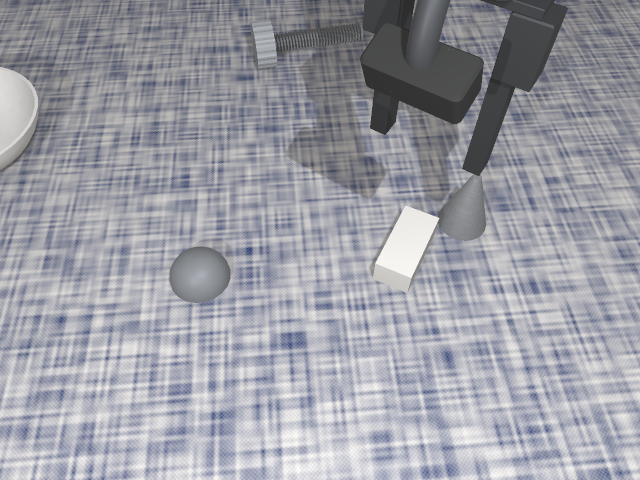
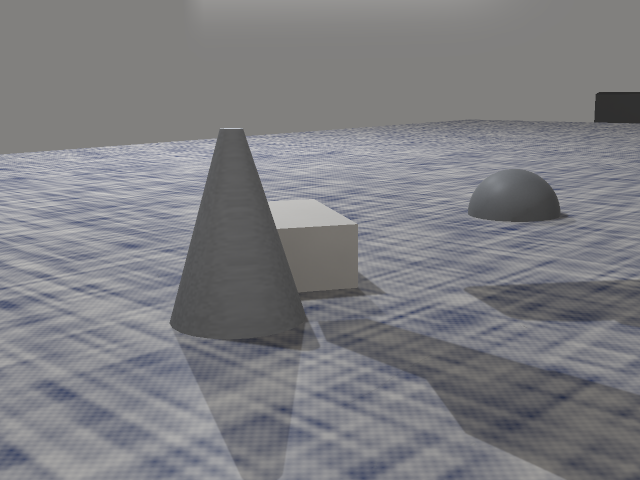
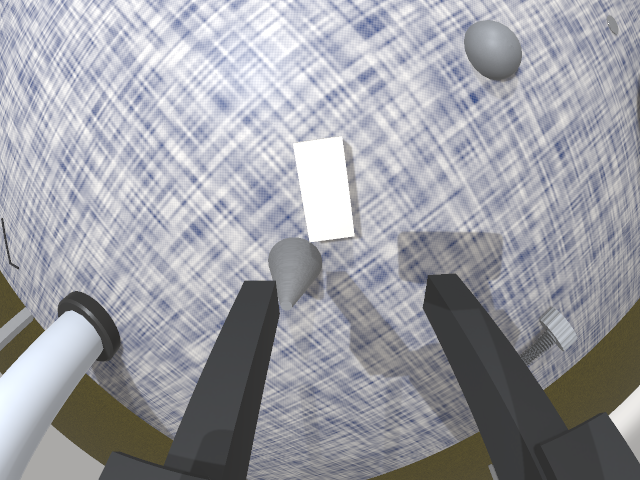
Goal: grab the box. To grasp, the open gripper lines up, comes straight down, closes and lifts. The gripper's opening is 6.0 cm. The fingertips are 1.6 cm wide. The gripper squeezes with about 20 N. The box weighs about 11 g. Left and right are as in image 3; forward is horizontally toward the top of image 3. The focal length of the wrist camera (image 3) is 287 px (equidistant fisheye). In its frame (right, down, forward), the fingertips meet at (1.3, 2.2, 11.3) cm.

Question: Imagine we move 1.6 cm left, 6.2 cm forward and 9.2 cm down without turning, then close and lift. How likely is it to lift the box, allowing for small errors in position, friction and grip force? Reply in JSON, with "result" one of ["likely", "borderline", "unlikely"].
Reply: {"result": "borderline"}
